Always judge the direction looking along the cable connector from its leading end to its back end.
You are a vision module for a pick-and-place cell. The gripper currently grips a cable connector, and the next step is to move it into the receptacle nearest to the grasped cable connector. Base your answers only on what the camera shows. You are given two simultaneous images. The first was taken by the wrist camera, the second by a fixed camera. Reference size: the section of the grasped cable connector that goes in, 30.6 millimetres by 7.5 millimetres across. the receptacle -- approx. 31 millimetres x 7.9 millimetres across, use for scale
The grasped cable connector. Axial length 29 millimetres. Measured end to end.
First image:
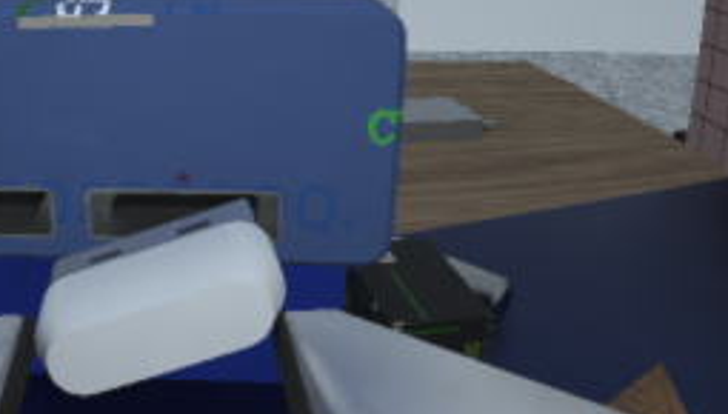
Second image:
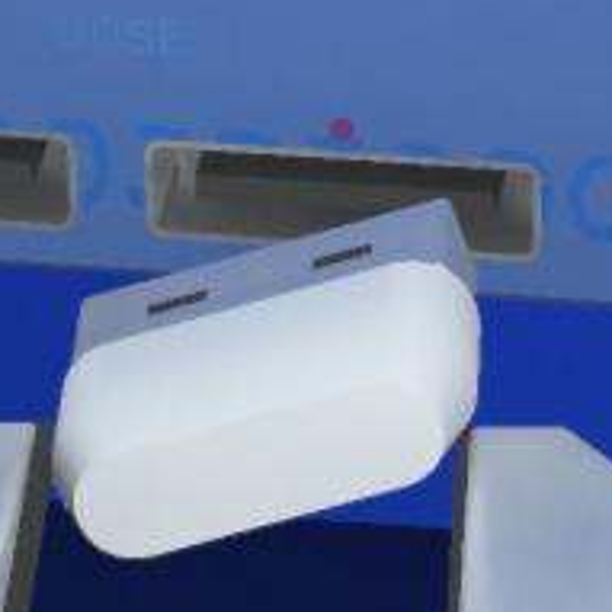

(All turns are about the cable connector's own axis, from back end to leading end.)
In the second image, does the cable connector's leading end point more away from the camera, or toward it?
away
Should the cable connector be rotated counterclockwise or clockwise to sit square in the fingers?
counterclockwise
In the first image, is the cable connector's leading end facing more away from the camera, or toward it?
away
